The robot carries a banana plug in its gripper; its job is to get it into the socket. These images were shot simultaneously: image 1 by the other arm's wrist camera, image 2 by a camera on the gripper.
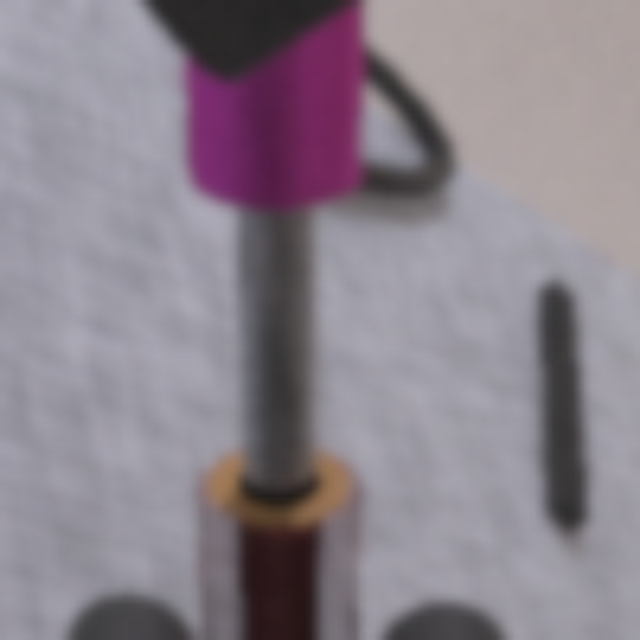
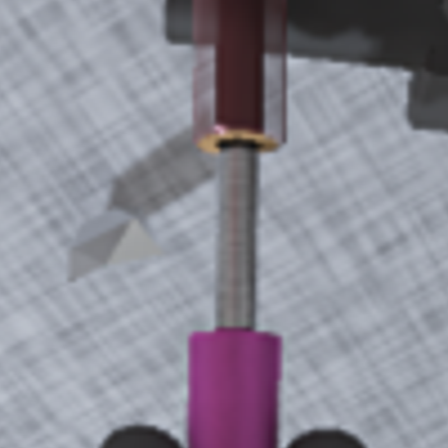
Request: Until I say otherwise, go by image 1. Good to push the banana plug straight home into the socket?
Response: Yes. It's lined up and straight, so guide it straight in.
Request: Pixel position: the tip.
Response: [278, 477]
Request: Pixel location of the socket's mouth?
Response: [278, 483]
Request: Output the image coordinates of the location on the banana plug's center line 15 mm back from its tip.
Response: [275, 228]
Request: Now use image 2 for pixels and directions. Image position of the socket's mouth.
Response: [238, 144]
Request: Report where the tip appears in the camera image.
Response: [238, 148]
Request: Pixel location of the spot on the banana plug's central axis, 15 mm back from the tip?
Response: [235, 303]
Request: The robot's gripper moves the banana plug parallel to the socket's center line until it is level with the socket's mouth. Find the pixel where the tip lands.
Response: [238, 144]
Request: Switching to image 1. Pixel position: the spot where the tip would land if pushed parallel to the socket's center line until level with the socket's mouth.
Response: [278, 483]
